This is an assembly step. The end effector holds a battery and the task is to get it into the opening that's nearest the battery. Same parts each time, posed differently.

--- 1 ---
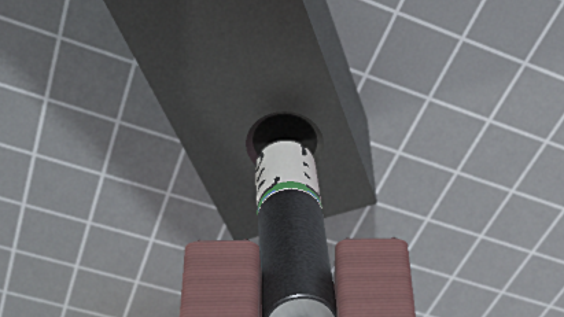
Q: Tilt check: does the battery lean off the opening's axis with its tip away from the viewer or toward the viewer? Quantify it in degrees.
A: Away, 7°
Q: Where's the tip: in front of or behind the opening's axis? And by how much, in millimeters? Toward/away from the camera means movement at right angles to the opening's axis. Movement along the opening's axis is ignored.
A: In front, 1.8 mm
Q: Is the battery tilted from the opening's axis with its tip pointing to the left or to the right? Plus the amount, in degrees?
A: Left, 3°
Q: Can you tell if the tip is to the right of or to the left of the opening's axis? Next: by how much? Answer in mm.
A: Right, 0.1 mm
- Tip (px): (285, 166)
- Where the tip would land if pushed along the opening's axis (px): (285, 136)
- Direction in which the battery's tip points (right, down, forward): [-0.11, -0.63, 0.77]

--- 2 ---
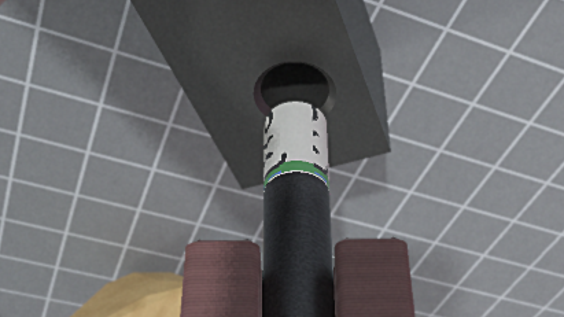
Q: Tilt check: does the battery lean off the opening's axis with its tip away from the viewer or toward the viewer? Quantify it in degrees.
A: 0°
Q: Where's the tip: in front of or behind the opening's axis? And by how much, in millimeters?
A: 0.0 mm
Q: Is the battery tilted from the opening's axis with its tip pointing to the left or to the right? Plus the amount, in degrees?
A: 0°
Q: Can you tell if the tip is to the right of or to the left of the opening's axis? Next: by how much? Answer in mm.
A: 0.0 mm
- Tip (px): (295, 124)
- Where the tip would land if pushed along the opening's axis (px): (295, 94)
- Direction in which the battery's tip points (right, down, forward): [-0.05, -0.82, 0.58]

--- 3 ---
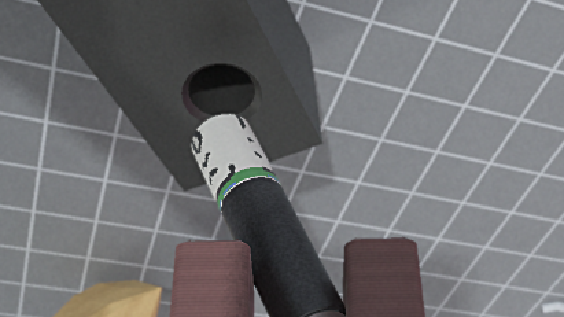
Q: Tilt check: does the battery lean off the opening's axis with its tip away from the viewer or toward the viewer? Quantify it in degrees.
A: Away, 3°
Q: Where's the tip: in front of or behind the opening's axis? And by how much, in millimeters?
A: In front, 3.2 mm
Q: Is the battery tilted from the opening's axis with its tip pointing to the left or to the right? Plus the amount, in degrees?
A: Left, 16°
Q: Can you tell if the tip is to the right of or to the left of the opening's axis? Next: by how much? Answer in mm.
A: Left, 0.4 mm
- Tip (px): (221, 138)
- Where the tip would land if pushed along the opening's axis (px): (219, 81)
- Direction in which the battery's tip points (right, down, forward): [-0.39, -0.74, 0.55]

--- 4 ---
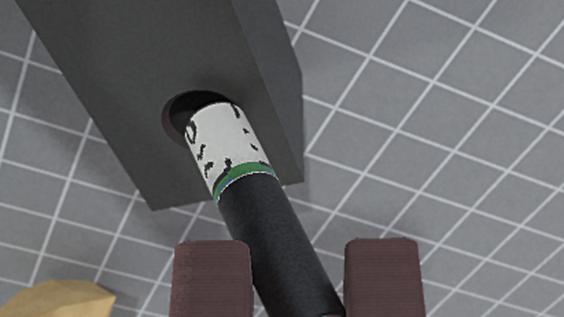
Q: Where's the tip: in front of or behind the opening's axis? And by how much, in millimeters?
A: In front, 2.7 mm
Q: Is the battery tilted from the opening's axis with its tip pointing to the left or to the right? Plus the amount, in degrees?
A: Left, 21°
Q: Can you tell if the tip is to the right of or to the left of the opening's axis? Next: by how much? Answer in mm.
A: Right, 1.8 mm
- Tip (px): (215, 126)
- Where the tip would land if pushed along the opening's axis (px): (215, 111)
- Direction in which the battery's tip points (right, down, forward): [-0.41, -0.78, 0.47]

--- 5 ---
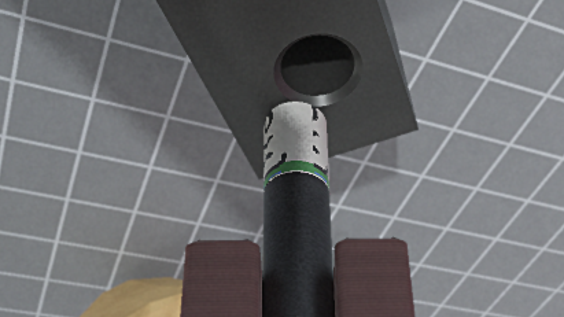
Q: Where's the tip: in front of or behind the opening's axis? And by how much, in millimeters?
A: Behind, 9.7 mm
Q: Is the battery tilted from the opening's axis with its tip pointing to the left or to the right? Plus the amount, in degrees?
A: Right, 5°
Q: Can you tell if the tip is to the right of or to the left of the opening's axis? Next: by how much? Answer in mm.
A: Left, 5.0 mm
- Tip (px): (295, 124)
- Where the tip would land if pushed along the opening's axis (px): (295, 121)
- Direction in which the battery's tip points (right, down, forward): [-0.05, -0.82, 0.58]

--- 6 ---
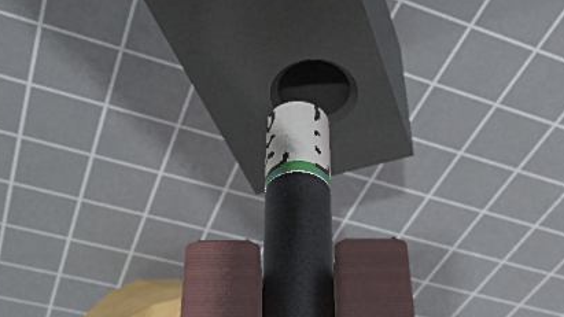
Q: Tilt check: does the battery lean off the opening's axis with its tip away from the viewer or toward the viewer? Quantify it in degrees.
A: 0°
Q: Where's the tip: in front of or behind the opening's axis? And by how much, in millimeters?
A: Behind, 6.1 mm
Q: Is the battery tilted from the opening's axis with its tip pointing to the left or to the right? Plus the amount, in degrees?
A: Right, 1°
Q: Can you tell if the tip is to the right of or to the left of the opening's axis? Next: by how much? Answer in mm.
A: Left, 2.8 mm
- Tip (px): (297, 123)
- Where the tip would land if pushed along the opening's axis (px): (297, 123)
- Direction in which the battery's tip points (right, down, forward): [-0.04, -0.82, 0.58]

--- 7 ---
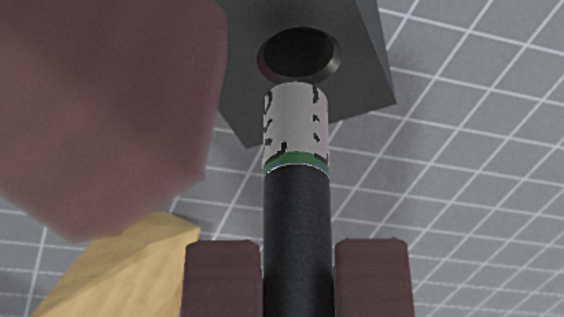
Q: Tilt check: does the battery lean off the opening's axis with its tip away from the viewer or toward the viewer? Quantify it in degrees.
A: Away, 1°
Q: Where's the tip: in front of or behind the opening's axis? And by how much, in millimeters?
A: Behind, 0.4 mm
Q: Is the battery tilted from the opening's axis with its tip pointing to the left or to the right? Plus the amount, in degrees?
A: Right, 5°
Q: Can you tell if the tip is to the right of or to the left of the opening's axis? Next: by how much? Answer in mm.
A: Left, 1.6 mm
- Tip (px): (295, 101)
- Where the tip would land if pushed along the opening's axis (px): (290, 61)
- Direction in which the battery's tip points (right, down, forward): [-0.04, -0.90, 0.44]

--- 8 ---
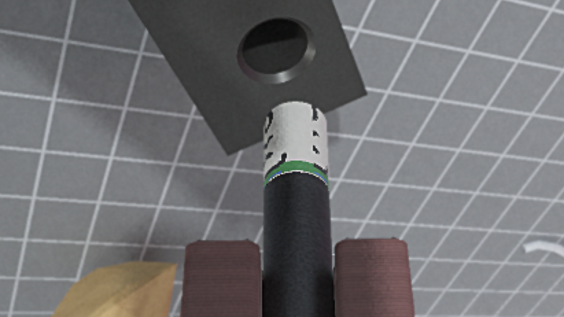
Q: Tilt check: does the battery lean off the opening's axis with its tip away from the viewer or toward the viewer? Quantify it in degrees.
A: Away, 5°
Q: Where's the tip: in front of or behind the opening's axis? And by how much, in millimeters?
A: Behind, 1.5 mm
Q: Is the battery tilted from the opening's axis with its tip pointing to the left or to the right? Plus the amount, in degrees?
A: Right, 13°
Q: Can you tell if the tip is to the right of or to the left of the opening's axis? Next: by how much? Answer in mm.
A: Left, 1.3 mm
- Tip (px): (295, 124)
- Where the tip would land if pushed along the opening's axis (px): (272, 60)
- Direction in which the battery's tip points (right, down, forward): [-0.05, -0.82, 0.58]
